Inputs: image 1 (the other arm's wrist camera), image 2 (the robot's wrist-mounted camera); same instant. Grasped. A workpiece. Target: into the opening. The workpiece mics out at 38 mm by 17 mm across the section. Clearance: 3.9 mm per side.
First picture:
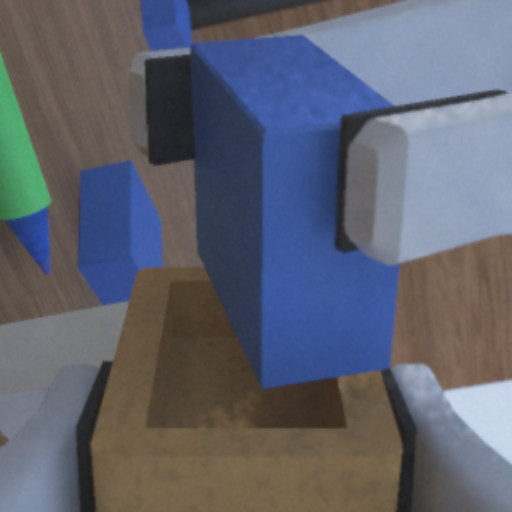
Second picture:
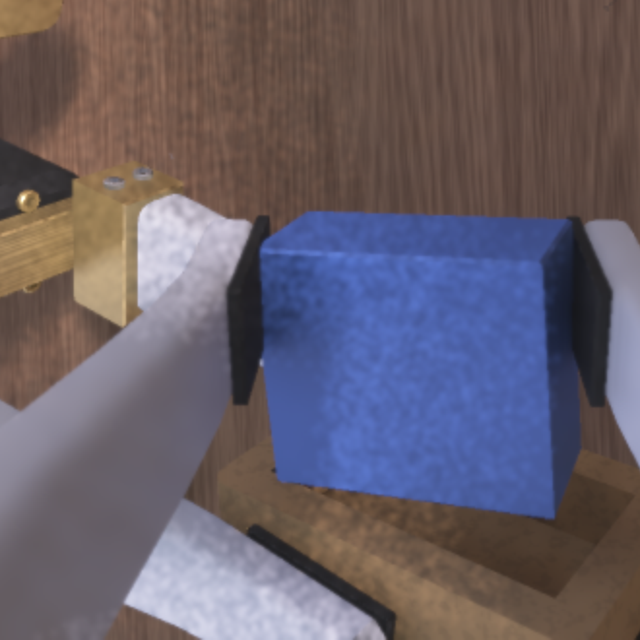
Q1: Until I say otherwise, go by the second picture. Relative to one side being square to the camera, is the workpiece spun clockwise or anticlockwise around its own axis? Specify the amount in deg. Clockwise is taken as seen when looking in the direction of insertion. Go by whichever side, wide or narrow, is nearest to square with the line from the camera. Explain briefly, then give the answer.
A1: Across its leading end, its midline runs from [308, 451] to [565, 484]
Square to the camera, that would run from [294, 478] to [566, 456]
So it's rolled about 22° clockwise
Final answer: 22° clockwise

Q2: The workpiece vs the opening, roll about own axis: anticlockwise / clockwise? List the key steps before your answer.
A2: Across its leading end, its midline runs from [308, 451] to [565, 484]
Matched to the opening, that would run from [325, 436] to [553, 503]
So it's rolled about 14° anticlockwise
Final answer: anticlockwise

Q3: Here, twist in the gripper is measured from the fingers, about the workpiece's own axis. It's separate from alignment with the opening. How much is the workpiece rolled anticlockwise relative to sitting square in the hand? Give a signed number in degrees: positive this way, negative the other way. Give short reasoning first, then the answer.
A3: Across its leading end, its midline runs from [308, 451] to [565, 484]
Square in the fingers, that would run from [295, 476] to [566, 457]
So it's rolled about 20° clockwise
Final answer: -20

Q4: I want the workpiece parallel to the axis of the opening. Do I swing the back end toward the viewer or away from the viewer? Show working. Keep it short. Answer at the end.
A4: Leading end at [430, 467]
30 mm back along its center line: [413, 259]
If it were straight, that would be at [432, 264]
The difference has a component of 5.6 px away from the viewer
At about 3.08 px/mm, that's 5.6 / 3.08 = 1.8 mm
Its back end leans asin(1.8 / 30) = 3° that way, so its leading end points toward the viewer
Final answer: toward

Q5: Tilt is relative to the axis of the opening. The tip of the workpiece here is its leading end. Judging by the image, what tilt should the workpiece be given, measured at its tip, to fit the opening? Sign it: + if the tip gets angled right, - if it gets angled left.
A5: -5°

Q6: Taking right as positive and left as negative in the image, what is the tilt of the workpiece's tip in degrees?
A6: 5°

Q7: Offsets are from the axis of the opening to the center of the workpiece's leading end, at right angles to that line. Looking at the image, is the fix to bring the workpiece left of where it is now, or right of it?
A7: The fix is to bring it right.

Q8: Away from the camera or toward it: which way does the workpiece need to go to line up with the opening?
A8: away

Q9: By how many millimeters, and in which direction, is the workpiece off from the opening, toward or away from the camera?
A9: 4.7 mm toward the camera
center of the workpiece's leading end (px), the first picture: [282, 306]
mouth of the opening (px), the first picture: [245, 342]
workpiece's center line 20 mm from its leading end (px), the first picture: [285, 176]
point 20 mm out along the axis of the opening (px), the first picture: [245, 212]
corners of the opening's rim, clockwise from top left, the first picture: [170, 280], [317, 280], [347, 428], [145, 428]
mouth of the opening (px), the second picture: [449, 482]
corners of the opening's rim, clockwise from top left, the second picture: [269, 470], [371, 397], [636, 494], [555, 598]
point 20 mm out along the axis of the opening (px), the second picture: [451, 357]
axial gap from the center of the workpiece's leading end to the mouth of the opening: 5.7 mm
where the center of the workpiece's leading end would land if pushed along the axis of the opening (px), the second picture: [430, 502]
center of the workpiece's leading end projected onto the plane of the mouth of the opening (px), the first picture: [281, 341]
